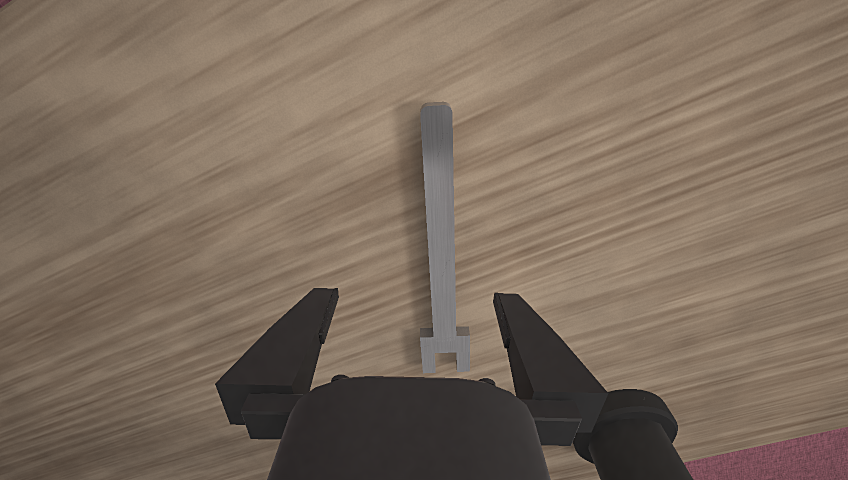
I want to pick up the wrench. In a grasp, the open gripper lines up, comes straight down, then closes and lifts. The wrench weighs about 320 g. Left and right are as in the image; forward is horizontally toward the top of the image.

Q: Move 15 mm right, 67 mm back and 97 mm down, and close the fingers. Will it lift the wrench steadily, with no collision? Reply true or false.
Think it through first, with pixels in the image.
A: Open fingertips: [399, 281] and [483, 284]
Their height above the table: 4 mm
Way in: clear.
The fingers overlap it by 7 mm from their tips.
Width at the pads: 16 mm
Once gripped, the pads press on it about 5° from head-on.
Weight: about 320 g
Center of mass: [442, 274], 9 mm horizontally from the middle of where it's gripped
The pads can hold that.
Answer: true

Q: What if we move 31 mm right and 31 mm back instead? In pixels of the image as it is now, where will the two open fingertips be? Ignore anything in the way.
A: [419, 350] and [558, 353]

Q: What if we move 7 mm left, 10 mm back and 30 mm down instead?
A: [340, 269] and [466, 273]

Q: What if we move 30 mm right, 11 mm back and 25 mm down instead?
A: [418, 277] and [547, 280]

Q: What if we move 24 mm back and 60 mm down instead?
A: [365, 259] and [472, 262]

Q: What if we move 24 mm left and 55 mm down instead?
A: [313, 226] and [430, 229]

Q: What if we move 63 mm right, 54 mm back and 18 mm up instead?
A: [494, 421] and [636, 424]

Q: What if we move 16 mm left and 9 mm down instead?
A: [302, 279] and [450, 283]
